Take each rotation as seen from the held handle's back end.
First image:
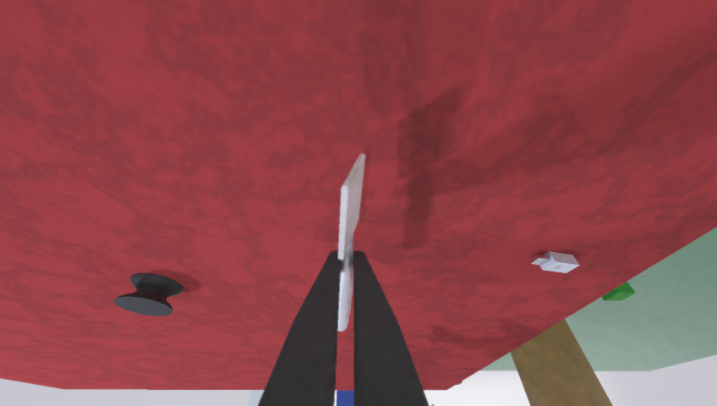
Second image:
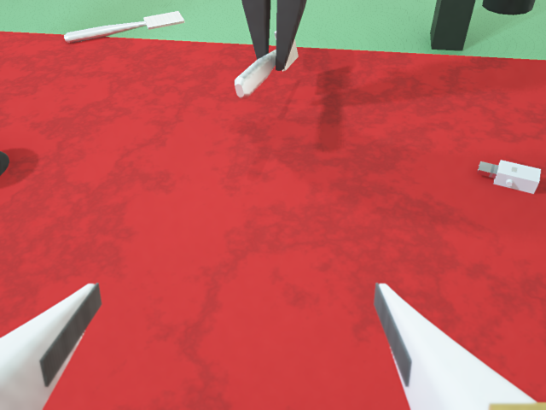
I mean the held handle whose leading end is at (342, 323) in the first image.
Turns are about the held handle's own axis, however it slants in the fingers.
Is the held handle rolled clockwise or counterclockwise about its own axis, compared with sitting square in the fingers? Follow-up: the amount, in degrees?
Clockwise, 15 deg
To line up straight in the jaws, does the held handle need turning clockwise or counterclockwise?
Counterclockwise
